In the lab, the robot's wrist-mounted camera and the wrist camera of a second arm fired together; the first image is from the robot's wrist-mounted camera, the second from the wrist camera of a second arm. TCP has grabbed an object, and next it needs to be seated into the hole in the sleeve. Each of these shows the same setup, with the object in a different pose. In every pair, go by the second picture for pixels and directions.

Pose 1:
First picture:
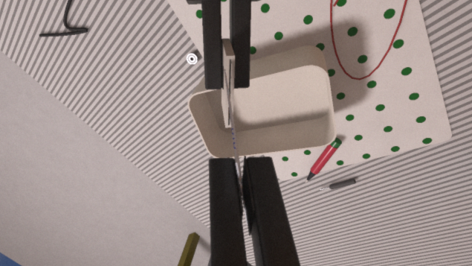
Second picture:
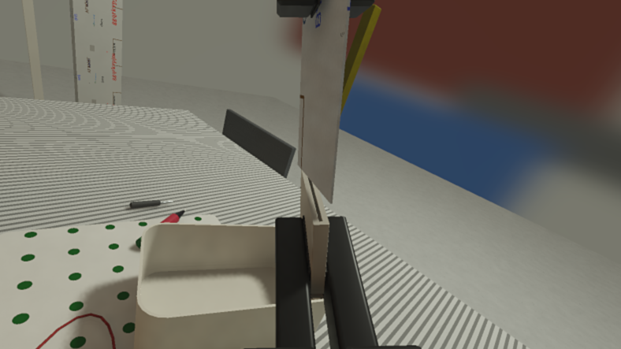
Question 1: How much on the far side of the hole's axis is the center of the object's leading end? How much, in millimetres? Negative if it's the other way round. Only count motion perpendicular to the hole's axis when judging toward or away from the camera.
4
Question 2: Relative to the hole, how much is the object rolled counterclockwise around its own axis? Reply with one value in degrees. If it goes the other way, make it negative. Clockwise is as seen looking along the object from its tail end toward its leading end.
9
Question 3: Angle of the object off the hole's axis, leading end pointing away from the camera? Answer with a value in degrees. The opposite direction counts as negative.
-5
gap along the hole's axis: 3 mm

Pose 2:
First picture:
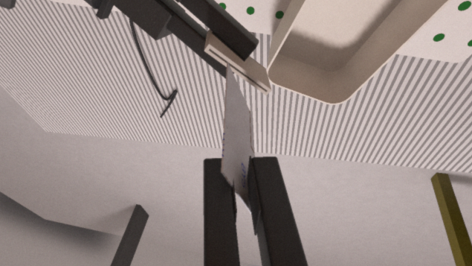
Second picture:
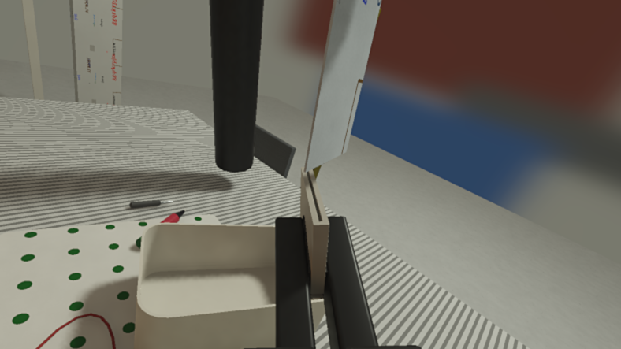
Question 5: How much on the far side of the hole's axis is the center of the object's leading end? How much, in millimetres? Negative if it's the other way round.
9
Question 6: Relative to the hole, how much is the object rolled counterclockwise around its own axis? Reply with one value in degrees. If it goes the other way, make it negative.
-30
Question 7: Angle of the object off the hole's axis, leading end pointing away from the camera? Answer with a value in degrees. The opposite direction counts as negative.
-6
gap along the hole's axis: 11 mm
